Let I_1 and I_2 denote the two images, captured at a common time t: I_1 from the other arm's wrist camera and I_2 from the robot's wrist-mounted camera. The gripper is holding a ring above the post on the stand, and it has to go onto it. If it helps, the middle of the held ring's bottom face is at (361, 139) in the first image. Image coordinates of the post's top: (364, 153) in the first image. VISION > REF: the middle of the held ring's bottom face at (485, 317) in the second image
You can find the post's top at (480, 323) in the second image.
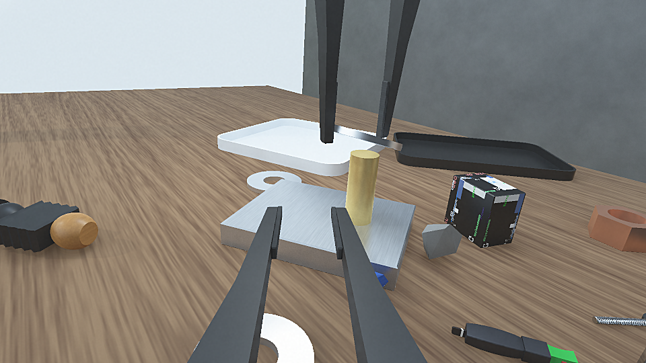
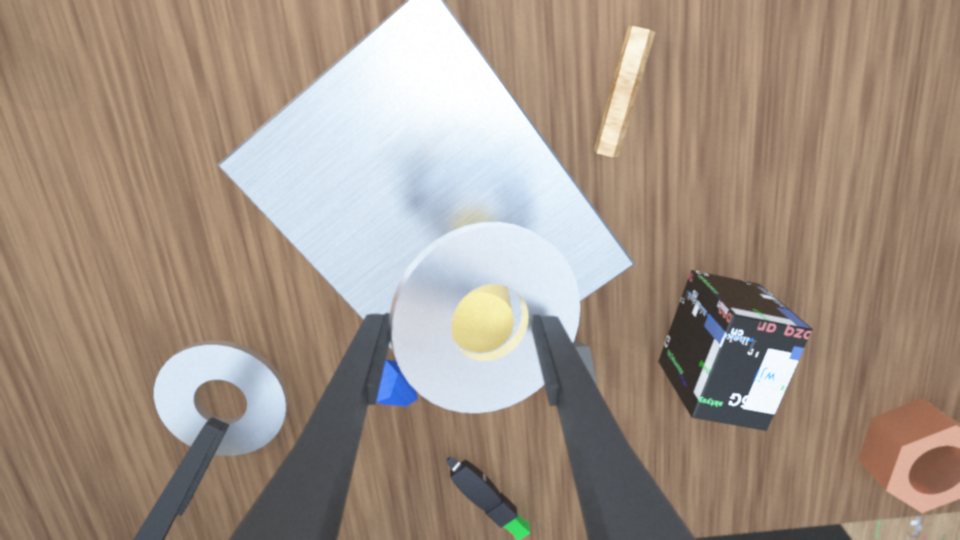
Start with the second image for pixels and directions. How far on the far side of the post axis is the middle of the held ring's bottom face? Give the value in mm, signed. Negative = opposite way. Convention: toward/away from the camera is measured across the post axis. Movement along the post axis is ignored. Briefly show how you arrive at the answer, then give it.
The second image: leading end at (485, 317), post at (480, 323)
The first image: leading end at (361, 139), post at (364, 153)
Let g be the gap along the axis, d the offset away from the second image's camera, and s the offset to the right in the second image
s ≈ 1.3 mm
In the second image it looks -1.6 mm out along the axis: 0.44 g + 0.9 d - 0.01 s = -1.6
In the first image it looks 9.2 mm out along the axis: 0.96 g - 0.2 d + 0.2 s = 9.2
Solving: g = 8.1 mm, d = -5.7 mm
Final answer: -5.7
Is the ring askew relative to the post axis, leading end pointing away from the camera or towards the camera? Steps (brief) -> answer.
Leading end at (485, 317)
10 mm back along its center line: (497, 330)
If it were straight, that would be at (486, 333)
The difference has a component of 1.4 px towards the camera
At about 3.5 px/mm, that's 1.4 / 3.5 = 0.4 mm
Its back end leans asin(0.4 / 10) = 2° that way, so its leading end points away from the camera
Final answer: Away
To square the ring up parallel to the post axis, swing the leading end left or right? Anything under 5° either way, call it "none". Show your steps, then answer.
Leading end at (485, 317)
10 mm back along its center line: (497, 330)
If it were straight, that would be at (486, 333)
The difference has a component of 11.8 px right
At about 3.9 px/mm, that's 11.8 / 3.9 = 3.0 mm
Its back end leans asin(3.0 / 10) = 17° that way, so its leading end points left
Final answer: Right
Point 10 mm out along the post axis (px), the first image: (366, 139)
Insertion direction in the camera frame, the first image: [-0.06, 0.93, 0.37]
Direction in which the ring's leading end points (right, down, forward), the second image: [-0.33, -0.28, 0.90]
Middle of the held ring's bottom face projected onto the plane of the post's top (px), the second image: (483, 305)
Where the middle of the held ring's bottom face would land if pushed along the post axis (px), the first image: (360, 151)
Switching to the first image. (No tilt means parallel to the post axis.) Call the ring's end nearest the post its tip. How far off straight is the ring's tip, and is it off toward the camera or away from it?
14°, toward the camera
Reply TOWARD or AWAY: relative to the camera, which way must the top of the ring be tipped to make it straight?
TOWARD
